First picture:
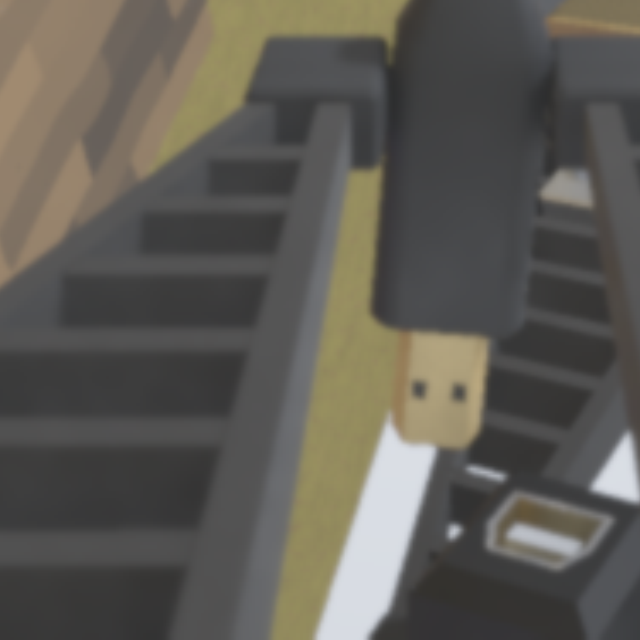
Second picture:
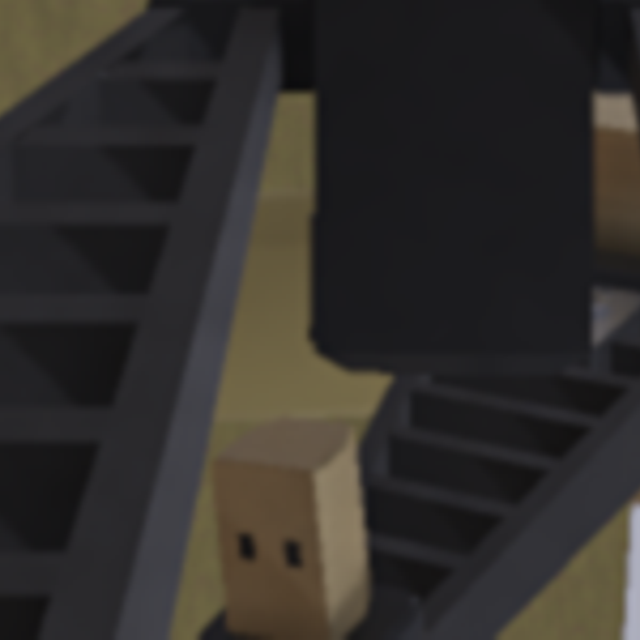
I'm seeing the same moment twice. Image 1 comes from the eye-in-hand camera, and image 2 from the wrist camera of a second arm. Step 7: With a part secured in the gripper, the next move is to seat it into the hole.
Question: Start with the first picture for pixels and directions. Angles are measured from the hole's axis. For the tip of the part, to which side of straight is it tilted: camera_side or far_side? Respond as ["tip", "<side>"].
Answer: ["tip", "far_side"]
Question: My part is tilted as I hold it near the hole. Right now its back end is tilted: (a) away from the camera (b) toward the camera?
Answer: b
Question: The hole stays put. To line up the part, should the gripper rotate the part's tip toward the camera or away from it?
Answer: Rotate the tip 3° toward the camera.
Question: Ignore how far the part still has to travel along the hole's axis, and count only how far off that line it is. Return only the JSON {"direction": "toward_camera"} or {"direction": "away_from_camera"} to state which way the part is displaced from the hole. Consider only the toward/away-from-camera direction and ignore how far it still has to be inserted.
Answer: {"direction": "away_from_camera"}
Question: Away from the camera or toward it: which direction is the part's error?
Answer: Away from the camera.
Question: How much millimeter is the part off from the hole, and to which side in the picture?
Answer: 9.9 mm to the left
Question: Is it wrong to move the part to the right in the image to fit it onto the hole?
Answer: No
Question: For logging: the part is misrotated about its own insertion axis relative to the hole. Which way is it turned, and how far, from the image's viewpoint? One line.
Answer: counterclockwise 27 degrees
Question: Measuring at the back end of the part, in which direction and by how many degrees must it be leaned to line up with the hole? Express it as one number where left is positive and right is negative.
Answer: +5°
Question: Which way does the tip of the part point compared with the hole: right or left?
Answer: Left
